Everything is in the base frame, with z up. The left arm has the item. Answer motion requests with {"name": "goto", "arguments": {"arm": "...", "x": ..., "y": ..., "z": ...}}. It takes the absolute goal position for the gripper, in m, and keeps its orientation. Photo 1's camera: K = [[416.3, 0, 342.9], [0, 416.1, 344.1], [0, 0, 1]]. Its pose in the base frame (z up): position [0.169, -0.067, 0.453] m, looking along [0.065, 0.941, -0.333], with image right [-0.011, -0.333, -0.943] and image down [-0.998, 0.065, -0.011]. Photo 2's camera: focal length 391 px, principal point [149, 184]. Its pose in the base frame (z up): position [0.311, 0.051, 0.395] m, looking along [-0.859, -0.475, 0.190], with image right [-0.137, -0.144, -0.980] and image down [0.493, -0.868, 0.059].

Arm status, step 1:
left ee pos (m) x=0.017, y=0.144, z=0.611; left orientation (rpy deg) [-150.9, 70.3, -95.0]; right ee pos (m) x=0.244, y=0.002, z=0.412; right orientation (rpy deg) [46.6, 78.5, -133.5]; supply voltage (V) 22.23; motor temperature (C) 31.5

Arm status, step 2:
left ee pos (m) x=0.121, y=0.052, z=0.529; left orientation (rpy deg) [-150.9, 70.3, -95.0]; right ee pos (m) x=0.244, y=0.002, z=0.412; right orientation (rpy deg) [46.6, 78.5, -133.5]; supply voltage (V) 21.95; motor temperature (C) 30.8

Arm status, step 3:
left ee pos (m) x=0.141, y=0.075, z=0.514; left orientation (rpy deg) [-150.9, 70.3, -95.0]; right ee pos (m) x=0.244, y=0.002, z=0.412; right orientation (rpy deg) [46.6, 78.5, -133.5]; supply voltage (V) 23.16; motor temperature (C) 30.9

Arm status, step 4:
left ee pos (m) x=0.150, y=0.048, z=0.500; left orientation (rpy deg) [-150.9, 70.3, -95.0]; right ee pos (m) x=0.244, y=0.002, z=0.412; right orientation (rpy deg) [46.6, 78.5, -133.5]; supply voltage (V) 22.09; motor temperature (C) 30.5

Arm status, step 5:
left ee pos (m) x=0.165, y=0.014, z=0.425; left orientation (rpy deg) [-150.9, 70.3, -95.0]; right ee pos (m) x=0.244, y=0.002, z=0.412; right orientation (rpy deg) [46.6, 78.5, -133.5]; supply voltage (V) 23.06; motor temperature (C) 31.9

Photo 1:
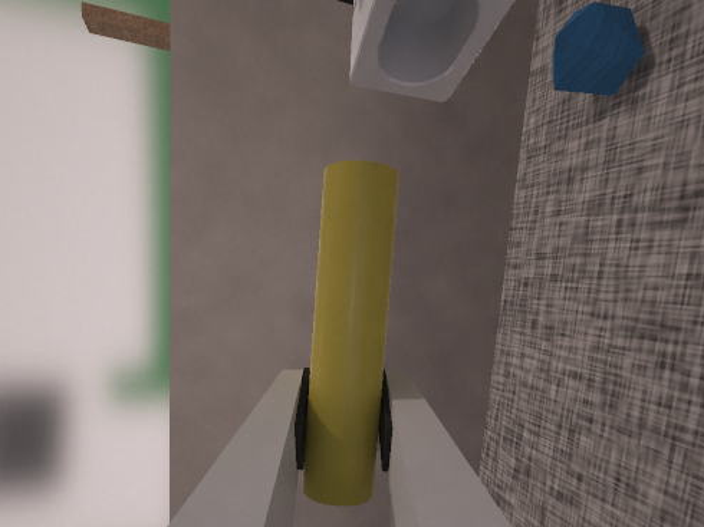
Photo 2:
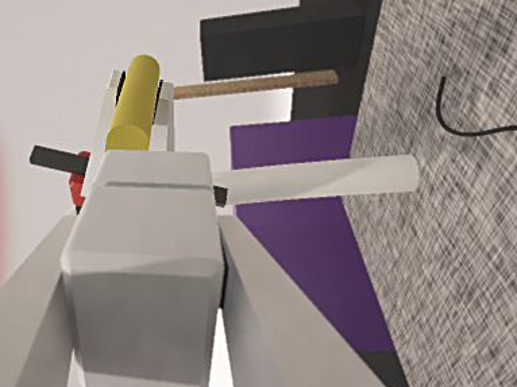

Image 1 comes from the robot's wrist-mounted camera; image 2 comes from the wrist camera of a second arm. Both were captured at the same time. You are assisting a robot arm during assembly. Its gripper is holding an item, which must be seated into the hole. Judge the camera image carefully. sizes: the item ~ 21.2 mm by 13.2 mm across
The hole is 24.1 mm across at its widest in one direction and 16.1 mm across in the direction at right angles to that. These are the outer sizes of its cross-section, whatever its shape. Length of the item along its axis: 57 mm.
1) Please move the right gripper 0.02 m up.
{"name": "goto", "arguments": {"arm": "right", "x": 0.244, "y": 0.002, "z": 0.432}}

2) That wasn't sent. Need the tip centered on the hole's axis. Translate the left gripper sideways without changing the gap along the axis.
{"name": "goto", "arguments": {"arm": "left", "x": 0.164, "y": 0.011, "z": 0.414}}
